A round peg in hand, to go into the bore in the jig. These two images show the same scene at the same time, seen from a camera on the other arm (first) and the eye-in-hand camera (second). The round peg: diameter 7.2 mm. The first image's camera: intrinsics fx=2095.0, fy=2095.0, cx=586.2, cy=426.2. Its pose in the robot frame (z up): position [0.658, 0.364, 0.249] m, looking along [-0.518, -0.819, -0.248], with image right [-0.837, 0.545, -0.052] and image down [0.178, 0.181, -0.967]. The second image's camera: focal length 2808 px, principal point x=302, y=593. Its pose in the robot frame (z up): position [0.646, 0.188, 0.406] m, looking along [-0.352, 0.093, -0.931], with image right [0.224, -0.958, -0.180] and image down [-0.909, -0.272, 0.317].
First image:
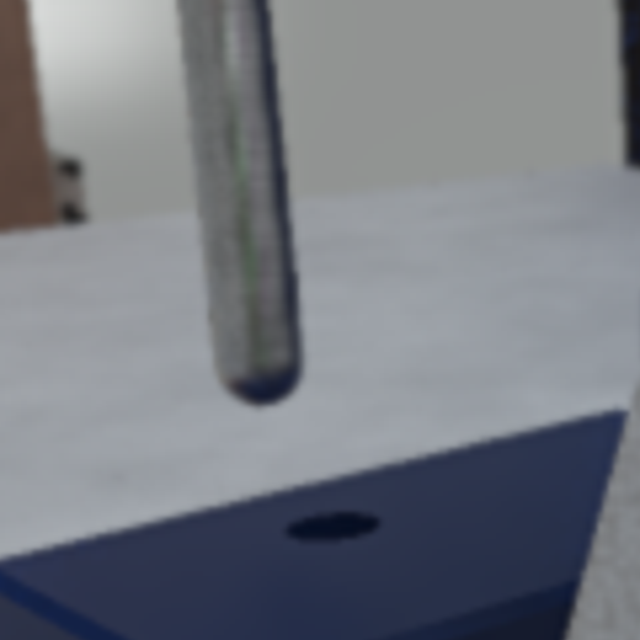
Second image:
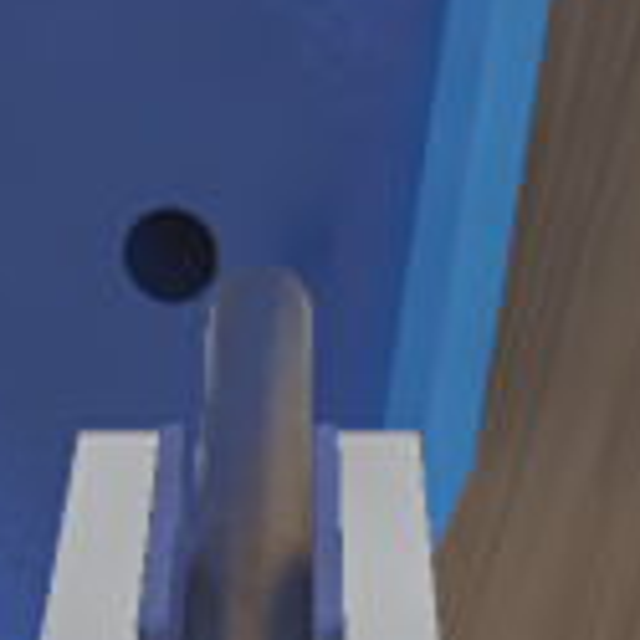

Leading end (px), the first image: x=264, y=406
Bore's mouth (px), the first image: x=333, y=526
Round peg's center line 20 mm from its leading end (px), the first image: x=238, y=152
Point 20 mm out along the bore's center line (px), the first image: x=311, y=269
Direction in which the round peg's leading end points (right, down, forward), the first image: [0.10, 0.99, 0.04]
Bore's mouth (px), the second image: x=170, y=256
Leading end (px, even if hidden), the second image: x=261, y=296
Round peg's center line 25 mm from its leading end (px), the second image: x=256, y=428
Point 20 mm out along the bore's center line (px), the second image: x=106, y=315
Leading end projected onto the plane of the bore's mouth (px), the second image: x=282, y=272
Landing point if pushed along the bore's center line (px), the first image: x=273, y=505
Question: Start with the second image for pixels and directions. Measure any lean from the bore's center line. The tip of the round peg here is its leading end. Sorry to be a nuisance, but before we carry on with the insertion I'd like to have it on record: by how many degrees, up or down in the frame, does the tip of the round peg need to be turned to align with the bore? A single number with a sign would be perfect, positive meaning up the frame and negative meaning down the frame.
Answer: -7.0°
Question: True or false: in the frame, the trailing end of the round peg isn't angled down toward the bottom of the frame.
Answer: False
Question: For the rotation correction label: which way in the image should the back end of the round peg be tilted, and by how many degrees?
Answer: Left, 10.3°
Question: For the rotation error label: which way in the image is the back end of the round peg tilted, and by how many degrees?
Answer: Right, 10.3°
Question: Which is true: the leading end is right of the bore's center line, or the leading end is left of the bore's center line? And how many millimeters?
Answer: Right, 8.6 mm
